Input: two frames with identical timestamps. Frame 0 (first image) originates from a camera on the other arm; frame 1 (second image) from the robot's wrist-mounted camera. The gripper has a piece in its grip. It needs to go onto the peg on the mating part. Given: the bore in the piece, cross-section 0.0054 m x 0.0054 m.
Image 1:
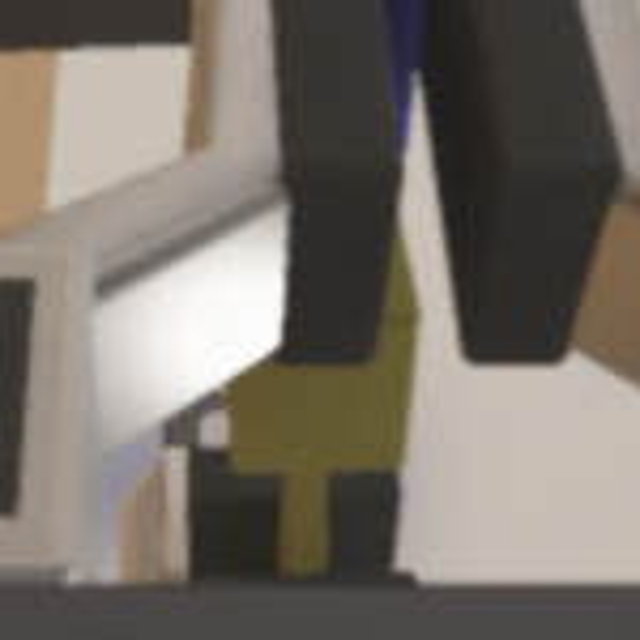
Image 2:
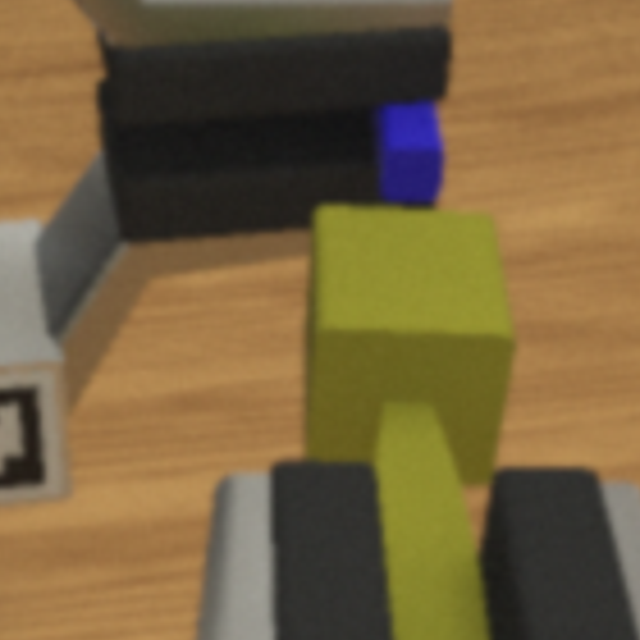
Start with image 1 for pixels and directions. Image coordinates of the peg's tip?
(372, 134)

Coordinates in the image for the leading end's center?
(319, 255)

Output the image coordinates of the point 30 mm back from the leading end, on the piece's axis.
(305, 508)

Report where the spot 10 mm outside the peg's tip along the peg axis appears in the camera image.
(363, 231)

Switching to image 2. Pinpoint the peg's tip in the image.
(413, 175)

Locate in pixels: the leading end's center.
(396, 283)

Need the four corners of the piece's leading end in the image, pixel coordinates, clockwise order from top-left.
(313, 203), (496, 211), (472, 358), (302, 351)

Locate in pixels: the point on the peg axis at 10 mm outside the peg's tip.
(423, 241)

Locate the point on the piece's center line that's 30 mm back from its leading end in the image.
(418, 536)

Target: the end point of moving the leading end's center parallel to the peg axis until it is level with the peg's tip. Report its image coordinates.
(386, 212)

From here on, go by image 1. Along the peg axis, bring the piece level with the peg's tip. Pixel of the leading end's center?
(326, 151)

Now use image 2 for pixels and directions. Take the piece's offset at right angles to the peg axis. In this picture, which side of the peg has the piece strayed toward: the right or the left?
It has strayed toward the left.

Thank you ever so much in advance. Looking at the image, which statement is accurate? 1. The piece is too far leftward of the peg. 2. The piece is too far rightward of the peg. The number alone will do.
1

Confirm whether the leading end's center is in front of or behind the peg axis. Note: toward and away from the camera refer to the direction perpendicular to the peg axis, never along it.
behind

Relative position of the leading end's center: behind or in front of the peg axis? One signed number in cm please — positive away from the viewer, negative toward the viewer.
0.32

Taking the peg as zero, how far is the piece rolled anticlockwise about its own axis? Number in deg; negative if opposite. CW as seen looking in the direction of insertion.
-2

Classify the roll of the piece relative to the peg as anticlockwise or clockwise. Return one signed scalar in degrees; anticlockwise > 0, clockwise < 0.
-2

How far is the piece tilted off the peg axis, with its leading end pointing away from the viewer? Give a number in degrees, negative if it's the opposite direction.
1

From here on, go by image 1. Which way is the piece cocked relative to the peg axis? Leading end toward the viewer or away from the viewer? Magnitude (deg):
away, 1 degree

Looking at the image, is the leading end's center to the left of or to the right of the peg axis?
left

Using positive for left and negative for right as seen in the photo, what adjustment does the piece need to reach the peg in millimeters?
-3.3 mm
